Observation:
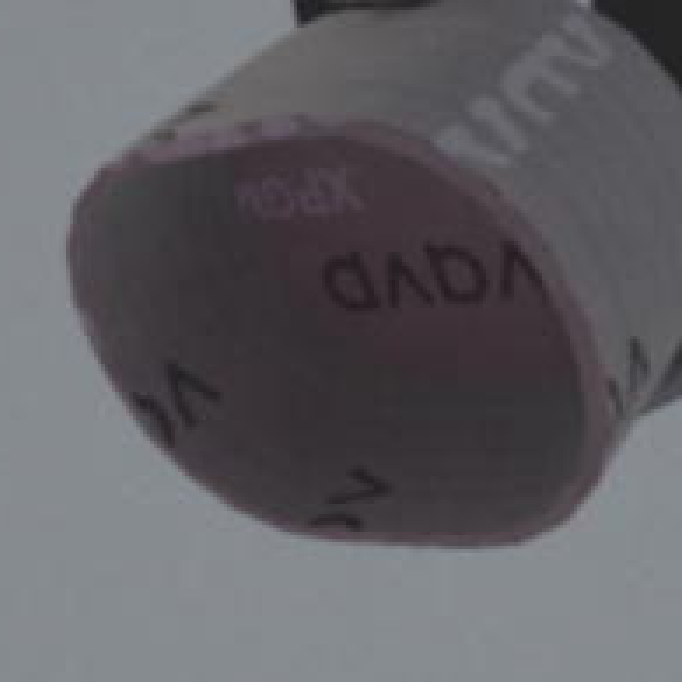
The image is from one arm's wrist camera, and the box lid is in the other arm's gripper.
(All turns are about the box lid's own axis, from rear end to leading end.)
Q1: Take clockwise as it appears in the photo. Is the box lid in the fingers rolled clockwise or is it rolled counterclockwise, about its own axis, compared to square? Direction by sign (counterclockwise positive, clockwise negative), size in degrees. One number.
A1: 9

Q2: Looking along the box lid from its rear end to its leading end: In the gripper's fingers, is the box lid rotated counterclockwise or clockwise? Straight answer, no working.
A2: Clockwise

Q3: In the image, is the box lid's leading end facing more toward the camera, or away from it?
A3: Toward
